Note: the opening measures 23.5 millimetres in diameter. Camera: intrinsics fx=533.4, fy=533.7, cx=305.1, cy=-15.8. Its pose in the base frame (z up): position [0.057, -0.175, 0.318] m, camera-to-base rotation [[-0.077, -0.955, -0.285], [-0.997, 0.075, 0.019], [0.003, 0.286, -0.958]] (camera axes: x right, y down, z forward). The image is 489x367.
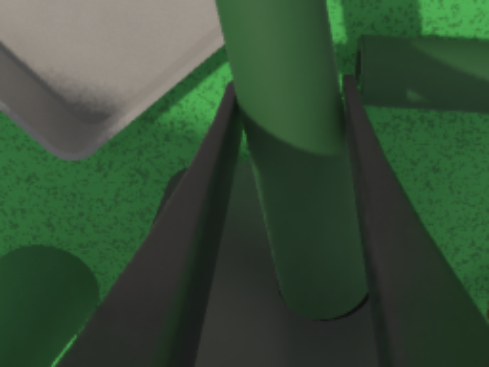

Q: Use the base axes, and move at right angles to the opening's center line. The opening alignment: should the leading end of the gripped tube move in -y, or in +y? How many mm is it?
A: 0.2 mm -y
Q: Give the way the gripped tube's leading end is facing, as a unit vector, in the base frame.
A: [-1.00, -0.09, 0.00]
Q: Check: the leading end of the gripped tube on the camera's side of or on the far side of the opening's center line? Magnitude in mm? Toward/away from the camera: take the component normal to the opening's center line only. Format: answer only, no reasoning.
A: 1.5 mm to the camera's side
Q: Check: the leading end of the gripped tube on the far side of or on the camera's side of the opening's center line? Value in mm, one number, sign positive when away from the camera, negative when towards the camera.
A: -1.5
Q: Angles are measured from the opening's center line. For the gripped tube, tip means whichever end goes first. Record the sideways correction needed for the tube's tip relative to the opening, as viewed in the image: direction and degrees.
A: Left, 5°
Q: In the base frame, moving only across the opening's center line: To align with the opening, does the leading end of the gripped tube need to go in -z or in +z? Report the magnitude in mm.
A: 1.5 mm -z
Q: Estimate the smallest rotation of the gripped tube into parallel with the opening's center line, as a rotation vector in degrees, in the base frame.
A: [0, 0, -5]
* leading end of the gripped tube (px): [325, 278]
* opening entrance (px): [326, 277]
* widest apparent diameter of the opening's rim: 98 px
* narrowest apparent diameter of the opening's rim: 79 px
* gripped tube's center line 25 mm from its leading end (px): [308, 190]
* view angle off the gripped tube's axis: 45 deg
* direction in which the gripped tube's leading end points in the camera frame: [0.16, 0.94, 0.28]
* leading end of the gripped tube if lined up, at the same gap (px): [325, 273]
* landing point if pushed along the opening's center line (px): [325, 282]
